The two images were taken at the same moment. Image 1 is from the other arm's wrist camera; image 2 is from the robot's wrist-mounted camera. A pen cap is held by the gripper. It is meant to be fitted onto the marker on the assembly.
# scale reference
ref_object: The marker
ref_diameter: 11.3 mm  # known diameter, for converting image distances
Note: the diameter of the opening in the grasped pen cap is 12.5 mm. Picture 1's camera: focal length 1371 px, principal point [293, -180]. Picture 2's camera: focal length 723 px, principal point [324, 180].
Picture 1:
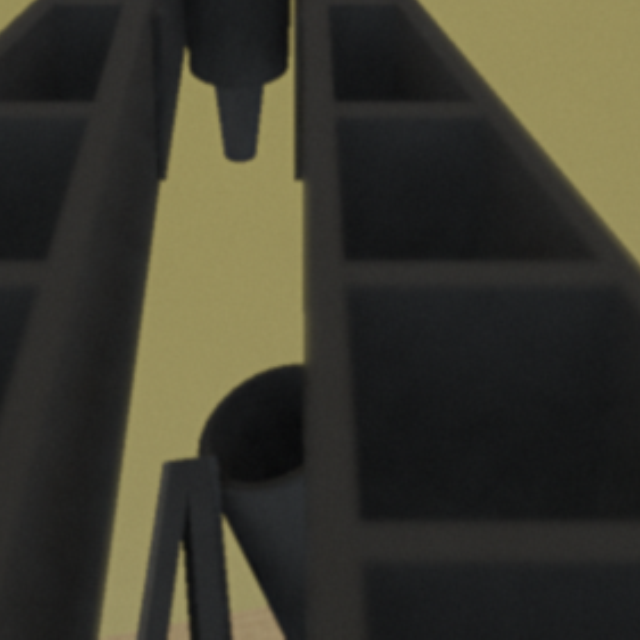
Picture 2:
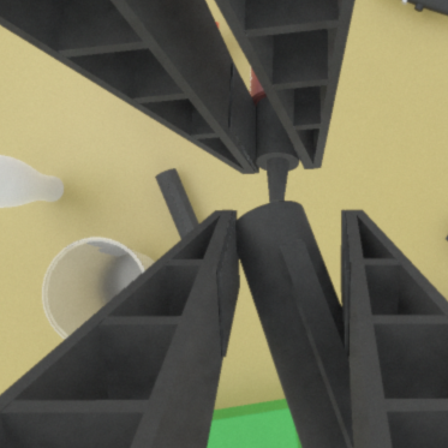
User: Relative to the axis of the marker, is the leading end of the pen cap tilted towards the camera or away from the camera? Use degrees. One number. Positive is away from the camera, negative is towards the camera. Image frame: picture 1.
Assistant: -3
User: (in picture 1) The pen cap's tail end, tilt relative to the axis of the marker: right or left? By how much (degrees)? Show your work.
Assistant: Leading end at [272, 424]
10 mm back along its center line: [309, 503]
If it were straight, that would be at [273, 513]
The difference has a component of 36.2 px right
At about 10.79 px/mm, that's 36.2 / 10.79 = 3.4 mm
Its tail end leans asin(3.4 / 10) = 20° that way, so its leading end points left
Final answer: Right, 20 deg
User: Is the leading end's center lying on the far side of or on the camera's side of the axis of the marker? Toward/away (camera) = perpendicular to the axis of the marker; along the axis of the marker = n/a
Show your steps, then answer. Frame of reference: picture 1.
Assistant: Picture 1: leading end at [272, 424], marker at [240, 154]
Picture 2: leading end at [266, 219], marker at [276, 202]
Let g be the gap along the axis, d the offset away from picture 1's camera, and s the offset to the right in picture 1
s ≈ 2.8 mm
In picture 1 it looks 23.8 mm out along the axis: 0.86 g - 0.51 d + 0.01 s = 23.8
In picture 2 it looks 3.4 mm out along the axis: 0.91 g + 0.41 d - 0.08 s = 3.4
Solving: g = 14.2 mm, d = -22.7 mm
Final answer: Camera's side
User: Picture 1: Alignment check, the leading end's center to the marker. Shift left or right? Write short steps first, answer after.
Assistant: Leading end at [272, 424], marker at [240, 154]
Gap along the axis ≈ 14.1 mm
Pushed straight on, it lands at [271, 290]
Its miss has a component of 29.8 px right
Scale that way ≈ 10.52 px/mm
Offset = 29.8 / 10.52 = 2.8 mm
Final answer: Left
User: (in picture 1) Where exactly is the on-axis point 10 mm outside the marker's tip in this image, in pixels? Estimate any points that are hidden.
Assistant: [241, 238]
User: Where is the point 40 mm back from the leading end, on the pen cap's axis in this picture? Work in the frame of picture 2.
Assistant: [339, 422]
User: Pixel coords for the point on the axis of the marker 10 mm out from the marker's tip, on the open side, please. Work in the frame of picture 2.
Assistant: [275, 242]
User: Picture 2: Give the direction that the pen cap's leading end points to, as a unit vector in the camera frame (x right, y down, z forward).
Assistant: [-0.34, -0.84, 0.42]
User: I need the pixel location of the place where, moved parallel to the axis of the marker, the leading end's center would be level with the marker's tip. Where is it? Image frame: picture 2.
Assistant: [269, 155]
